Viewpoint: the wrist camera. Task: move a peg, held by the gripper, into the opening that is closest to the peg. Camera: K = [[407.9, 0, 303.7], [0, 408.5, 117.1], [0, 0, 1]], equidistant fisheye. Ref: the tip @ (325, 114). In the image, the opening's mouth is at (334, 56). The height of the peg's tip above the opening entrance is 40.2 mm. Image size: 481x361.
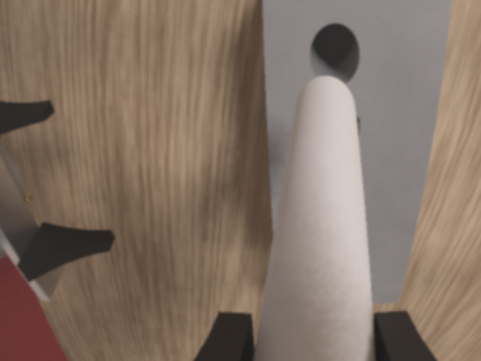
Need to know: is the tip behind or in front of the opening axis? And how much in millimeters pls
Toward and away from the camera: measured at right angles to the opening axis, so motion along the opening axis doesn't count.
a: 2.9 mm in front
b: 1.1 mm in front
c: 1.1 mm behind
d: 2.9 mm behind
d

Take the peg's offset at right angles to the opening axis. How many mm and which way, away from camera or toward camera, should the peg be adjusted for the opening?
2.9 mm toward the camera.

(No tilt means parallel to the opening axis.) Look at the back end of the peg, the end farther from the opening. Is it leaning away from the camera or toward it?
Away
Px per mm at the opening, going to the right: 2.9
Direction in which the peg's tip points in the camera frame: [0.06, -0.49, 0.87]
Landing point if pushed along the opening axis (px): (324, 64)
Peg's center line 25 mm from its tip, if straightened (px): (325, 167)
